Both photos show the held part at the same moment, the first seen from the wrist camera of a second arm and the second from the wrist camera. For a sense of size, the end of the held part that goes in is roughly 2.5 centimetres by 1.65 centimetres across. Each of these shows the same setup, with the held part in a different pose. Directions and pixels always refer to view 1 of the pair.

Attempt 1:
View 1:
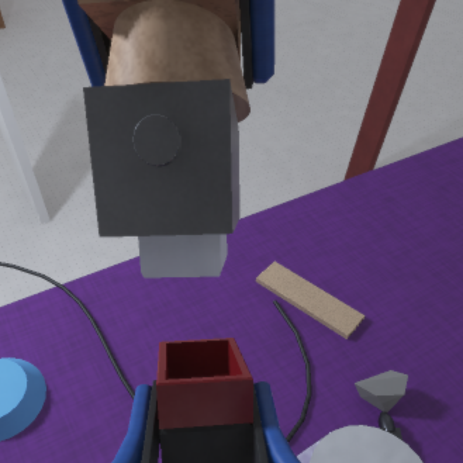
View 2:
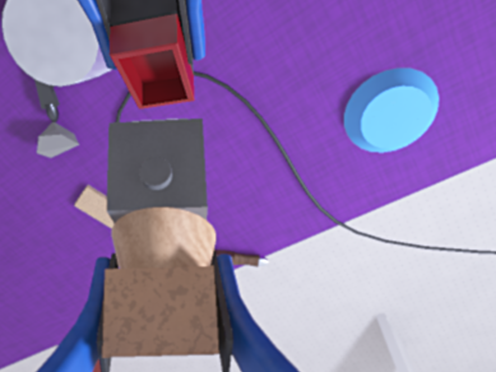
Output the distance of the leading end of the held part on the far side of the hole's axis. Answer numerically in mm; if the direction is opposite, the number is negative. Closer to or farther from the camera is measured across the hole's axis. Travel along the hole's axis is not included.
1.0
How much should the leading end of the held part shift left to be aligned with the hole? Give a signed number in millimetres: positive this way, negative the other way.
-1.9
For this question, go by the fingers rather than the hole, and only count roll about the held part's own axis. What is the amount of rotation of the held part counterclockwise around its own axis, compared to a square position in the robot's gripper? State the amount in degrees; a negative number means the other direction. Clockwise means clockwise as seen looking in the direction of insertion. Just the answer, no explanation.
4

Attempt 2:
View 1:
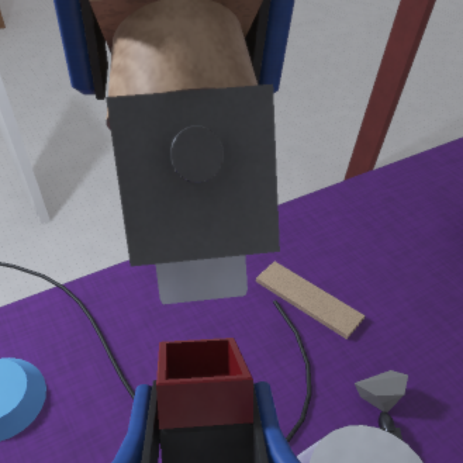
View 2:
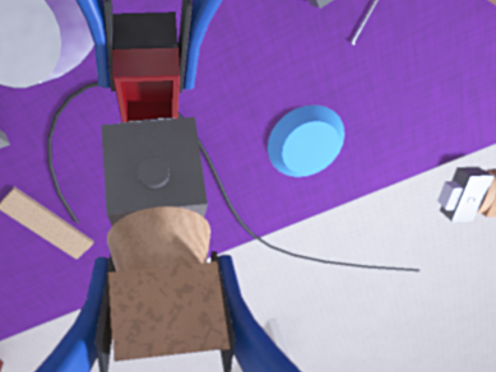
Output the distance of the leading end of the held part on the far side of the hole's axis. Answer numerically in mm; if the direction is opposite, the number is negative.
-8.0
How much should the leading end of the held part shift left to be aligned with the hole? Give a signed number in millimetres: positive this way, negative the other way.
0.5
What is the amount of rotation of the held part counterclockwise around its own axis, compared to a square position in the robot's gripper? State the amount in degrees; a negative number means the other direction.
0

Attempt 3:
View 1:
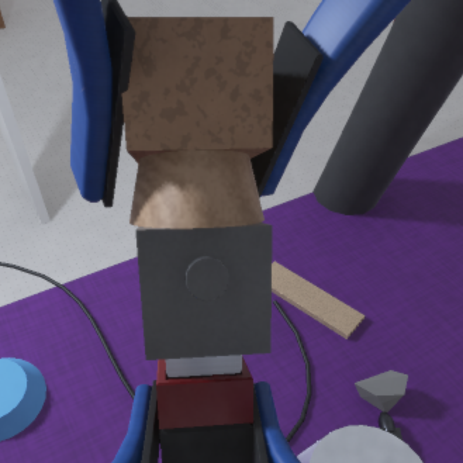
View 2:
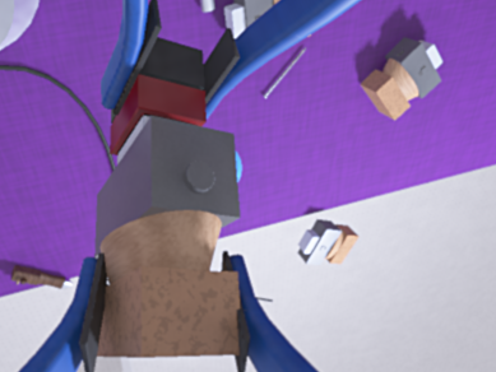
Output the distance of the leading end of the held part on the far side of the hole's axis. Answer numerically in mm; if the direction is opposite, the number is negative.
0.1
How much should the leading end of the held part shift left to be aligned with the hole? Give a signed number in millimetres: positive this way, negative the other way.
0.1
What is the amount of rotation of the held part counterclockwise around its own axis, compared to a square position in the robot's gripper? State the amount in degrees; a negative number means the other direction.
-23

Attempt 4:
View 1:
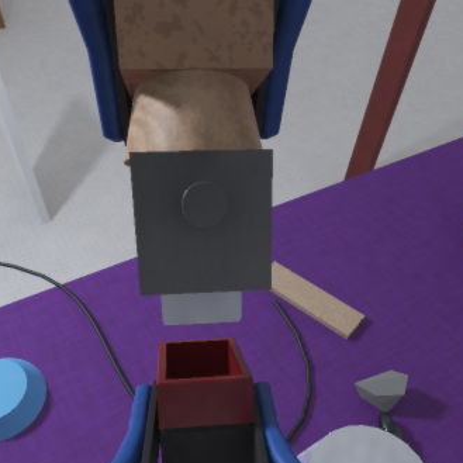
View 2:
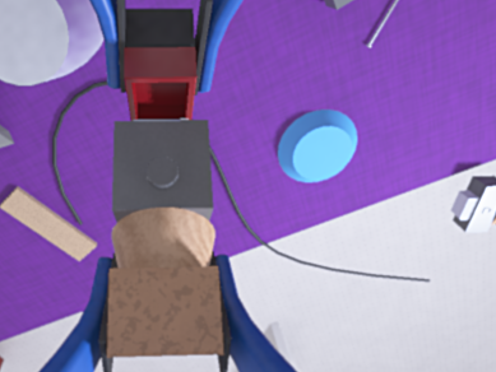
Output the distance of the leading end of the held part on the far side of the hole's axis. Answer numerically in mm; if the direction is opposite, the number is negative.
0.0
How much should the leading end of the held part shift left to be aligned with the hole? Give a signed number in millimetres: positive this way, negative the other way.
0.0
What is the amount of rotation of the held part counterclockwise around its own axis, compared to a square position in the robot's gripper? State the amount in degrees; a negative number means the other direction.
0

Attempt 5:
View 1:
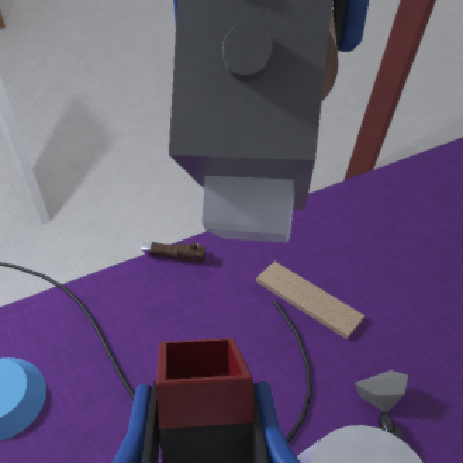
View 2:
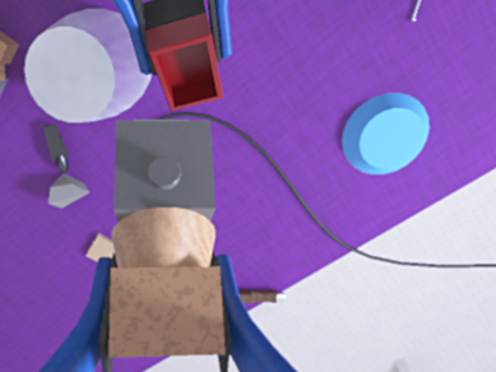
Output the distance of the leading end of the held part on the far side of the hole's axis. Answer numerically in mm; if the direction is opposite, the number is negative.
-4.0
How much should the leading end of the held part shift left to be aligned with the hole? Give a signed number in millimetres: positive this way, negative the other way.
12.0
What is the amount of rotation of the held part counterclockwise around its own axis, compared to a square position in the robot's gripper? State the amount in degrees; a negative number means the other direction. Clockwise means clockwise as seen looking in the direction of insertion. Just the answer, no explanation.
-1
